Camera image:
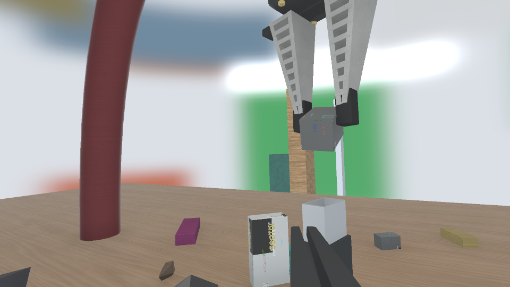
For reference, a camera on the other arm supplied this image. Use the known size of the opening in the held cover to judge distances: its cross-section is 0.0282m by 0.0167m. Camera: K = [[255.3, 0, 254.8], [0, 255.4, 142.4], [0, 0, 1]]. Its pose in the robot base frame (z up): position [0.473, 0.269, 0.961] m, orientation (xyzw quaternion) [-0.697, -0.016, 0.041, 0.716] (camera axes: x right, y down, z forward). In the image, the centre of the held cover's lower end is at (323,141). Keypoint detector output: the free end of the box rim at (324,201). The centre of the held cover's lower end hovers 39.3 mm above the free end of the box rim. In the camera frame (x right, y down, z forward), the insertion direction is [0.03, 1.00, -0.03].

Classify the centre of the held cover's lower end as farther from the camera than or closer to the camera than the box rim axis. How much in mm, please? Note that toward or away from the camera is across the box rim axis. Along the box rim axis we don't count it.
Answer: Unclear from this view: somewhere between 15.0 mm closer and 1.0 mm closer. I'd look again from closer, or from another side.
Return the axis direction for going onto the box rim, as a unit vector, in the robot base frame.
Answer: [0.00, 0.00, -1.00]
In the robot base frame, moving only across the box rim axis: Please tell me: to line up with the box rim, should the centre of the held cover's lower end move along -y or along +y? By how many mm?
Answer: Unclear from this view: somewhere between 1.0 mm -y and 9.0 mm +y. I'd look again from closer, or from another side.
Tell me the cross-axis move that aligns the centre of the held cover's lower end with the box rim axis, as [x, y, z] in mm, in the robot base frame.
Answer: [-0.2, 5.8, 0.0]
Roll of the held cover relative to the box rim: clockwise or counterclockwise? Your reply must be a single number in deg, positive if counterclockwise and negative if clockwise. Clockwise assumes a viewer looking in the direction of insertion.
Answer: 15
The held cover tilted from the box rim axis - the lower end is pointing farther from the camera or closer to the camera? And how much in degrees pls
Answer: 22° farther
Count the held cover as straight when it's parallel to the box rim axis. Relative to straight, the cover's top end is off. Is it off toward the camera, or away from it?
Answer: toward
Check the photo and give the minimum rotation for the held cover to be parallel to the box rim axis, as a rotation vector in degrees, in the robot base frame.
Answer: [-21, 4, 0]
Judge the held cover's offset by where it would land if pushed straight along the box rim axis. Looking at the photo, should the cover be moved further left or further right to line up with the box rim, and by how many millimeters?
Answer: Further left, 1.3 mm
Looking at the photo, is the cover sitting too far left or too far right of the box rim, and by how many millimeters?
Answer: Too far right, 1.3 mm
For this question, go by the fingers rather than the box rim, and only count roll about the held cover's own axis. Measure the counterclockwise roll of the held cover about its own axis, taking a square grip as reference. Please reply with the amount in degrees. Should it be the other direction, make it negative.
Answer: 15
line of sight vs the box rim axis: 79°
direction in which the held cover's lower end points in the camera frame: [0.14, 0.93, 0.33]
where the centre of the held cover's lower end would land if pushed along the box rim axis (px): (326,203)
